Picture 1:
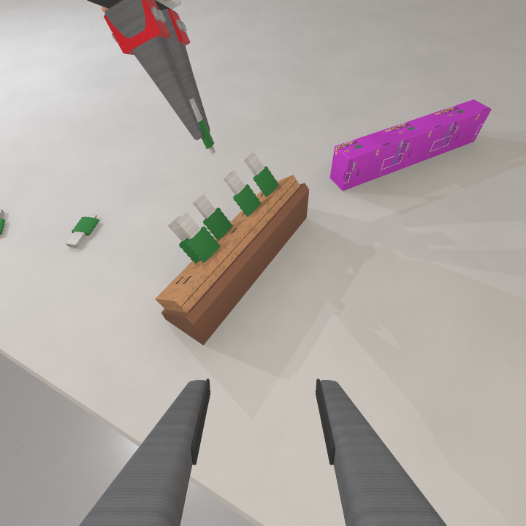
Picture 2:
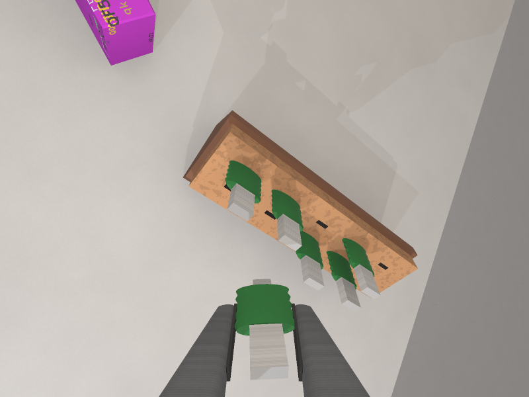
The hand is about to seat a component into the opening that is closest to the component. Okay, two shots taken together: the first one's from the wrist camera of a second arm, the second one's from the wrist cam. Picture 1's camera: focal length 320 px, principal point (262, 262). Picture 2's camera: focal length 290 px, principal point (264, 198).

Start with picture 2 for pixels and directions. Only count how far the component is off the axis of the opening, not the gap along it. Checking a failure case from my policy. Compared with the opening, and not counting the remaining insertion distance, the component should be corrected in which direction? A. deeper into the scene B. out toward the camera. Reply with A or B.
A

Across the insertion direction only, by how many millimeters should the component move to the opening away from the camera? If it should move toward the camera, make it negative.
+6 mm

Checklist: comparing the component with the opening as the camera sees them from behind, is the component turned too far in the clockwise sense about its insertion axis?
No

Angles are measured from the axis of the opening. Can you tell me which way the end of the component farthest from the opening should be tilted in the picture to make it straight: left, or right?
Left

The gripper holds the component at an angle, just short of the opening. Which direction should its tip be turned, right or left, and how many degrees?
Right, 4 degrees

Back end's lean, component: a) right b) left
a

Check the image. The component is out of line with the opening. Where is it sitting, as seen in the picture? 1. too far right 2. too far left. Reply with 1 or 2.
2

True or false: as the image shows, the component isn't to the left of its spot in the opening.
False

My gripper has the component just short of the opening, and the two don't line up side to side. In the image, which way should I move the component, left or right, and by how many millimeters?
Right, 3 mm

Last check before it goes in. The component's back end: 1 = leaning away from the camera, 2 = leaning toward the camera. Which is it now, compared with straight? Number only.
2

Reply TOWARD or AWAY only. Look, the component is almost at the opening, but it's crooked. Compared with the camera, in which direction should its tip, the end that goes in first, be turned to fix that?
TOWARD

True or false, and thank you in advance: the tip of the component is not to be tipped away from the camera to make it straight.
True
